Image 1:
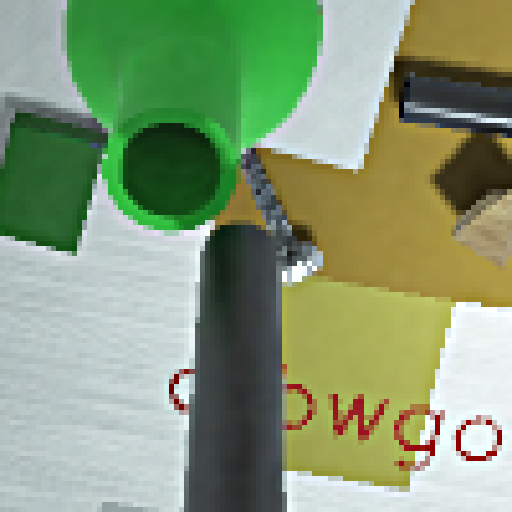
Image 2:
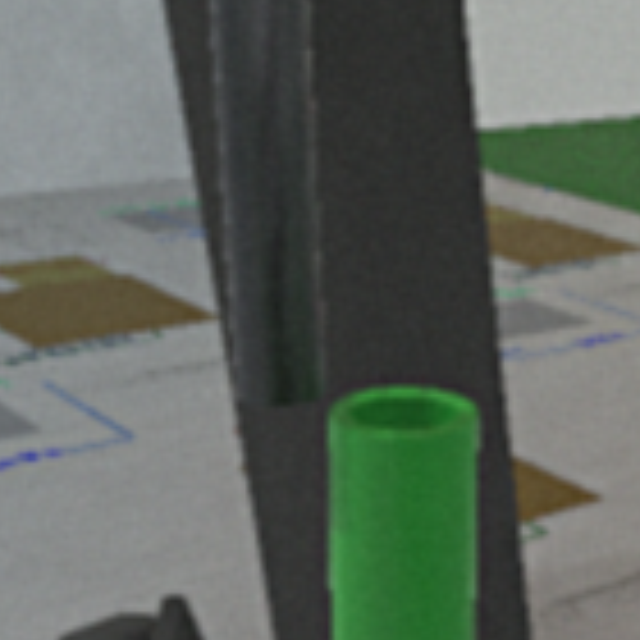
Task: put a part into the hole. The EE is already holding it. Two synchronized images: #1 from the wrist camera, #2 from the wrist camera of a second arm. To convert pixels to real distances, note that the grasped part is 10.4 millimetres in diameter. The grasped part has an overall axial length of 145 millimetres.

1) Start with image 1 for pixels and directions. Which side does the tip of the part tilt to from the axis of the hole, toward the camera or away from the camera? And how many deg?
1.4° toward

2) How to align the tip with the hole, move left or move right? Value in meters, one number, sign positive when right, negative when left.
-0.0101

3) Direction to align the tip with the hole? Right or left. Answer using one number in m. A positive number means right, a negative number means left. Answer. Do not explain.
-0.0101

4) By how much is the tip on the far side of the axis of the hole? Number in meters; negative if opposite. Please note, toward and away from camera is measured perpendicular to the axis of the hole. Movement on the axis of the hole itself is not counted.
0.0106

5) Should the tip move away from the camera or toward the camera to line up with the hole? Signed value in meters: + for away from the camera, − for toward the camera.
-0.0106
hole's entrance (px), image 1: (170, 170)
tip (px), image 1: (240, 258)
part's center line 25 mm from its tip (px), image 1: (237, 351)
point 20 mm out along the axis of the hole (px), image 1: (160, 232)
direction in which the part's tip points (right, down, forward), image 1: [0.09, -0.44, 0.89]
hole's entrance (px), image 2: (403, 412)
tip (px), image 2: (281, 393)
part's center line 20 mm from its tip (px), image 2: (271, 228)
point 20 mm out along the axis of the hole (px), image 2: (403, 249)
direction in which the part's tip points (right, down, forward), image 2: [-0.03, 0.95, 0.32]
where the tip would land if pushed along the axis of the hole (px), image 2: (281, 406)
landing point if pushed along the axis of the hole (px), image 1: (240, 252)
